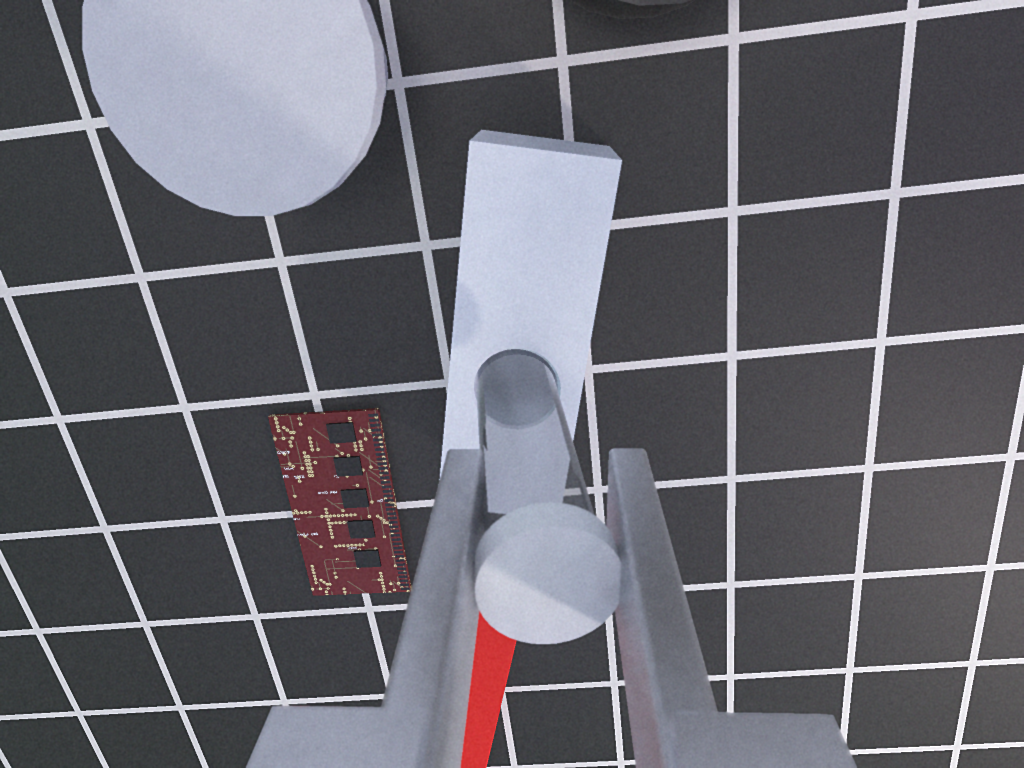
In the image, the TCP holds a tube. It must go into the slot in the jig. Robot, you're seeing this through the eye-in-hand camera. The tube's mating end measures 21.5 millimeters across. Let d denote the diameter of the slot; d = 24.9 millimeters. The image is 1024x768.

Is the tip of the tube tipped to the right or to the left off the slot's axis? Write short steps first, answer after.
Tip at (515,389)
50 mm back along its center line: (534,496)
If it were straight, that would be at (507,490)
The difference has a component of 27.8 px to the right
At about 4.87 px/mm, that's 27.8 / 4.87 = 5.7 mm
Its back end leans asin(5.7 / 50) = 7° that way, so its tip points to the left
Answer: Left
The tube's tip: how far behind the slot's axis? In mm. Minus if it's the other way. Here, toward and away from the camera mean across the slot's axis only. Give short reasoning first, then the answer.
Tip at (515,389), slot at (515,389)
Gap along the axis ≈ 16.2 mm
Pushed straight in, it lands at (517,366)
Its miss has a component of 22.8 px toward the viewer
Scale that way ≈ 3.14 px/mm
Offset = 22.8 / 3.14 = 7.3 mm
Answer: -7.3
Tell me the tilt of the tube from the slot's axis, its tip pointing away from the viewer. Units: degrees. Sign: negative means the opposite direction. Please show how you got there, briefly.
If it were straight, the tube would be seen about 24° from end-on
It's seen about 26° from end-on
Its back end leans 26 - 24 = 2° away from the viewer, so its tip points toward the viewer
Answer: -2
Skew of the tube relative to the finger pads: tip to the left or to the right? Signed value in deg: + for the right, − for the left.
-6
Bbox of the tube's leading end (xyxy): [480, 356, 551, 420]
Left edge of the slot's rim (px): (473,385)
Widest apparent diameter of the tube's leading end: 71 px
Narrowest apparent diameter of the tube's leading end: 64 px
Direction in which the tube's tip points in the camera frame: [-0.07, -0.43, 0.90]
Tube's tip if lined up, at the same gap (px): (513,413)
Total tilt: 7 degrees
